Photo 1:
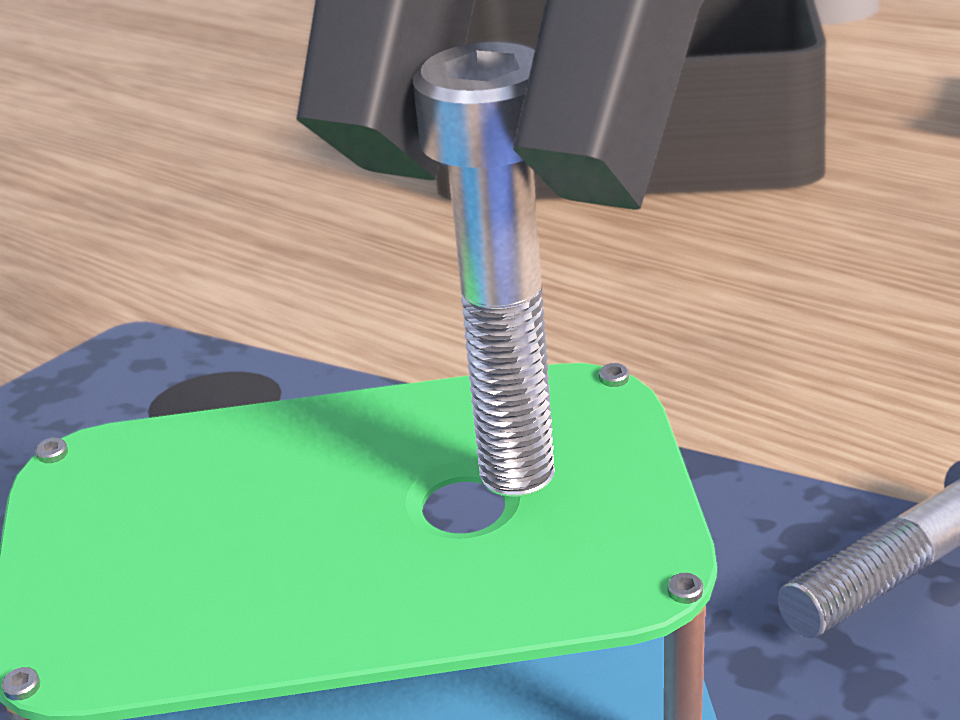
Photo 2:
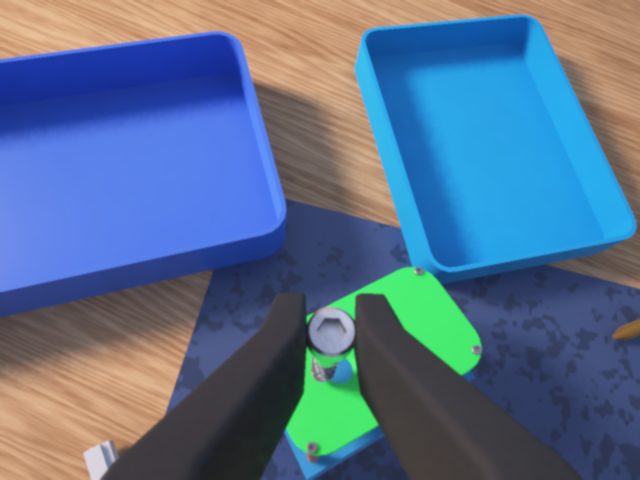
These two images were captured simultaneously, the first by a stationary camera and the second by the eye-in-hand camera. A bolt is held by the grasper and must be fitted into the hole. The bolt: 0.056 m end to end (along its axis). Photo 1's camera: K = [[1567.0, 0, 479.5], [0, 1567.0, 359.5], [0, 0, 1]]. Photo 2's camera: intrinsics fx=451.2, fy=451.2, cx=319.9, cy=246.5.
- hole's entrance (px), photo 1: (462, 498)
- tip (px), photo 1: (517, 474)
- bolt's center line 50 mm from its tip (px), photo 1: (486, 120)
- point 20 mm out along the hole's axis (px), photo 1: (451, 379)
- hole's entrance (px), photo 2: (339, 369)
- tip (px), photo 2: (322, 370)
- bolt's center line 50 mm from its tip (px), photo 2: (330, 336)
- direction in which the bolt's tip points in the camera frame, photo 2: [-0.04, 0.45, 0.89]
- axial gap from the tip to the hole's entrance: 4.5 mm
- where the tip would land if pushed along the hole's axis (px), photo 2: (322, 373)
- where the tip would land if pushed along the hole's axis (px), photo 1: (519, 500)
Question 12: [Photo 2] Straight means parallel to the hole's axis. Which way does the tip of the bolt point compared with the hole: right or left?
Left
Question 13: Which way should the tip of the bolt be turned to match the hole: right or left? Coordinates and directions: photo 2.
Right
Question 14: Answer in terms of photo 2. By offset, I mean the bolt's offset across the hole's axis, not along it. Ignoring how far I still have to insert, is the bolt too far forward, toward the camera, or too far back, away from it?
It's too far forward.
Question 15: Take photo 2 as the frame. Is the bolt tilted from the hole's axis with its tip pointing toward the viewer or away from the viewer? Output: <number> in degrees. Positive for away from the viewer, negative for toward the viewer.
3
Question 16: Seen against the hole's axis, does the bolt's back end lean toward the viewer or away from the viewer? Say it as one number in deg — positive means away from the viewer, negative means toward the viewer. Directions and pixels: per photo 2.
-3
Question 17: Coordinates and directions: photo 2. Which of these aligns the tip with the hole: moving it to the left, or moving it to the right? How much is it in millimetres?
right, 7.0 mm
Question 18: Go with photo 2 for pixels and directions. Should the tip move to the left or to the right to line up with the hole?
right
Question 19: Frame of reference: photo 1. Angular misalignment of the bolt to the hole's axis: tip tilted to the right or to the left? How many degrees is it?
right, 1°
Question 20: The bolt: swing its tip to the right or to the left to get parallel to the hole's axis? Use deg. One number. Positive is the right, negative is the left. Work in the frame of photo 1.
-1
